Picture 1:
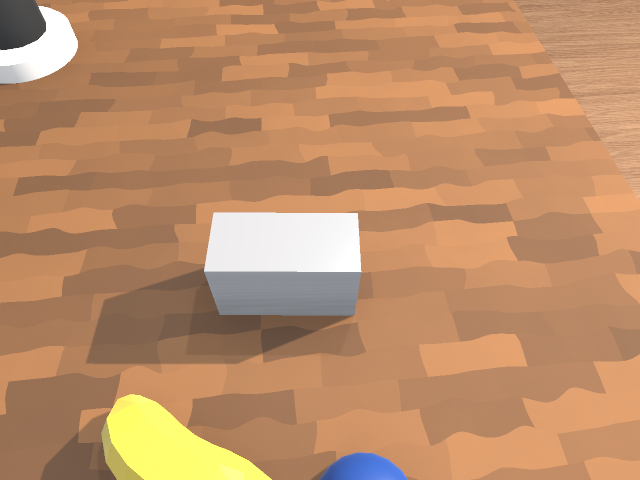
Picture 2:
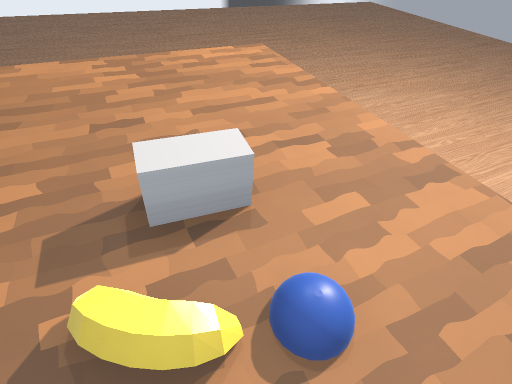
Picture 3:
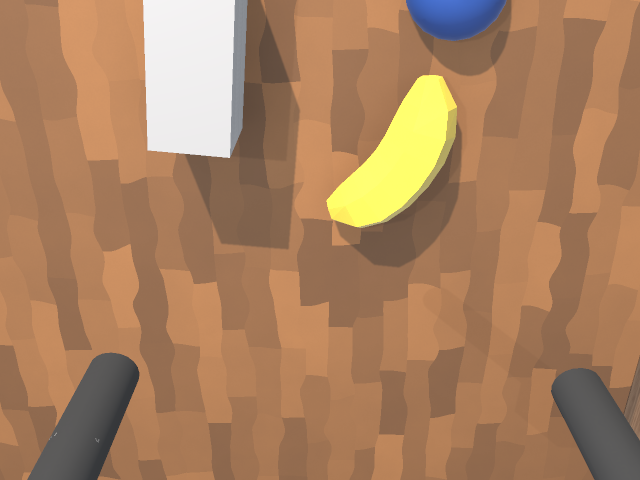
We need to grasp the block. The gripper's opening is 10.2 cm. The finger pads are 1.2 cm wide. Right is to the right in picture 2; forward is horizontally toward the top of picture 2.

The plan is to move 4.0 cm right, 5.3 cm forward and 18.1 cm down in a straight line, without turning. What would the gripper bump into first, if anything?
The block
